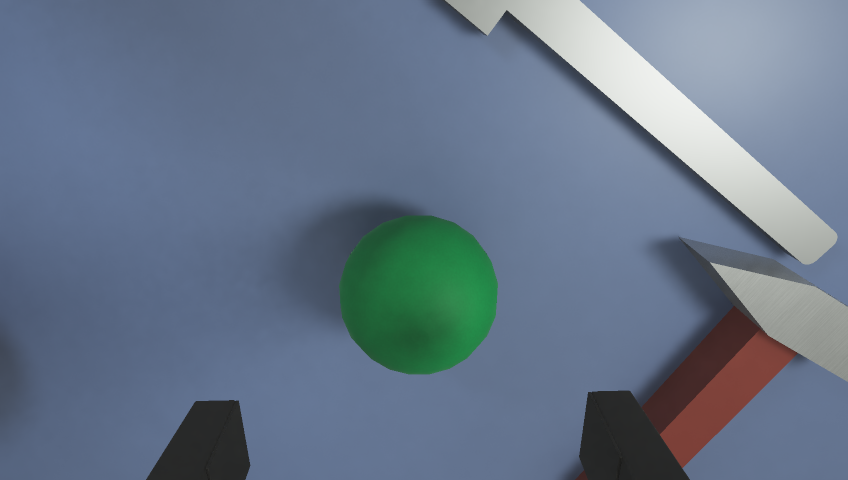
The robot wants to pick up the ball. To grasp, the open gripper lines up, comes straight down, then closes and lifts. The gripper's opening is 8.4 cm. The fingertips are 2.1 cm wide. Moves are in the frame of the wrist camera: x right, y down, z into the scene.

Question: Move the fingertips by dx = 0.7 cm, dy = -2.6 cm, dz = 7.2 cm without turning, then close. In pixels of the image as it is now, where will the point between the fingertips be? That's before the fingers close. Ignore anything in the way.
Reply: (436, 293)

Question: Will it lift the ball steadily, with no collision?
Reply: Yes.

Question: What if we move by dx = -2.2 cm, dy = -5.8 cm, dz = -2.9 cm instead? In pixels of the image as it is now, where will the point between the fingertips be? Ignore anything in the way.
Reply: (300, 184)

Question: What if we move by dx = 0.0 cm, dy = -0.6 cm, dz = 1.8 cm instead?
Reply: (416, 385)

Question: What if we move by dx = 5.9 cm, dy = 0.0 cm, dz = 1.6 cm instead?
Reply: (627, 408)

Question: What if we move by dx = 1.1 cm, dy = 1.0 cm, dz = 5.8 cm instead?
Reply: (448, 398)

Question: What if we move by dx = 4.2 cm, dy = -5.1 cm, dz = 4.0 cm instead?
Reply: (547, 226)

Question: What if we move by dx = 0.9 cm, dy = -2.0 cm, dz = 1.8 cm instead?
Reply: (448, 336)

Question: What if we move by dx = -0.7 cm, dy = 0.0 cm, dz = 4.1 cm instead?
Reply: (395, 384)
